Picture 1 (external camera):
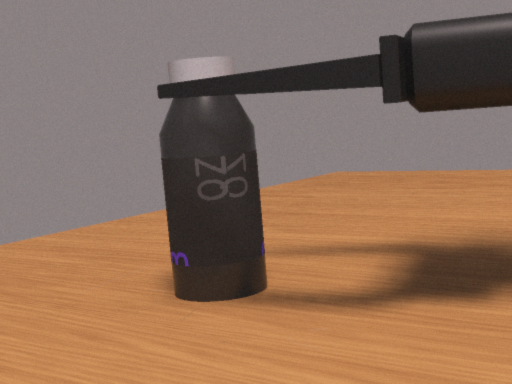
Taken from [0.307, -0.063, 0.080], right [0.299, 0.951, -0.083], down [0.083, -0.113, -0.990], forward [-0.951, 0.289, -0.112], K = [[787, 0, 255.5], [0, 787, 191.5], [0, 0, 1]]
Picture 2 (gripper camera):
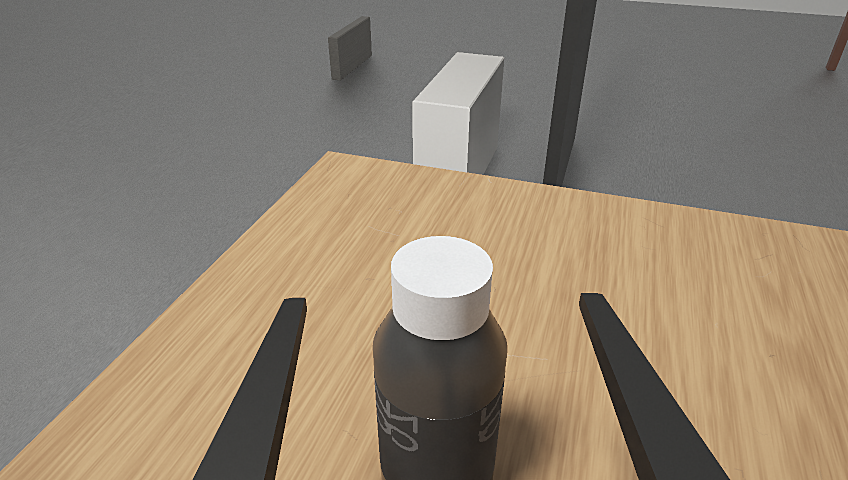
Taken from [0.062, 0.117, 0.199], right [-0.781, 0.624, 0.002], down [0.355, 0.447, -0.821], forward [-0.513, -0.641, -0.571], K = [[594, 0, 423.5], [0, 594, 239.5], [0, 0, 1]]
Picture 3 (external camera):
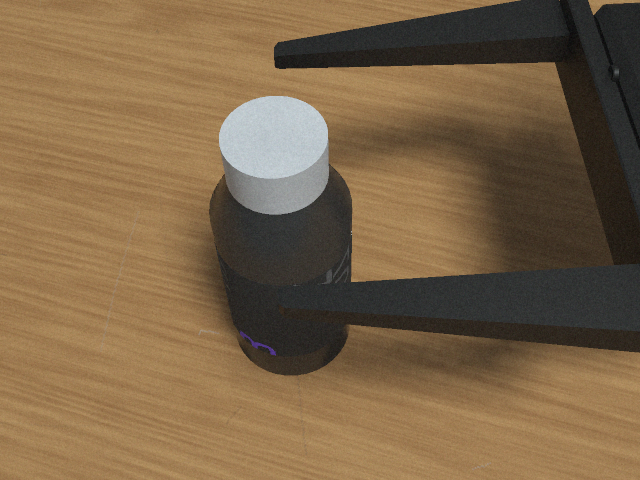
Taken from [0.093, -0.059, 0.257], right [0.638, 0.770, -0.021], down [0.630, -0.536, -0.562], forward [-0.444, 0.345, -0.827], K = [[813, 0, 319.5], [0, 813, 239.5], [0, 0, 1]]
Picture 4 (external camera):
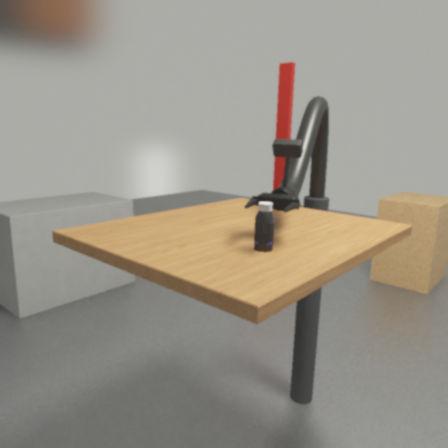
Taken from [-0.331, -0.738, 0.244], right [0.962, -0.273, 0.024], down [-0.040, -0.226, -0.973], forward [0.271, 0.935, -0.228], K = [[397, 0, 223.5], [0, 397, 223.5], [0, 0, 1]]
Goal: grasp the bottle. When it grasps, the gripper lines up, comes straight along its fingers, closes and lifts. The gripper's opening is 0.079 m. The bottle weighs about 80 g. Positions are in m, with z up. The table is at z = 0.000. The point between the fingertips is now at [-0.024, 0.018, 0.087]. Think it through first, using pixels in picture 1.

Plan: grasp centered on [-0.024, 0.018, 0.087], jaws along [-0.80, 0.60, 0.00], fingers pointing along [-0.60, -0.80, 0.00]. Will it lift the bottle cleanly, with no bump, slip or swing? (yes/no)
Open fingertips: [162, 91] and [236, 89]
Their height above the table: 0.087 m
Way in: clear.
The fingers overlap it by 0.014 m from their tips.
Width at the pads: 0.027 m
Once gripped, the pads press on it head-on.
Weight: about 80 g
Center of mass: [212, 189]
The pads can hold that.
Answer: yes
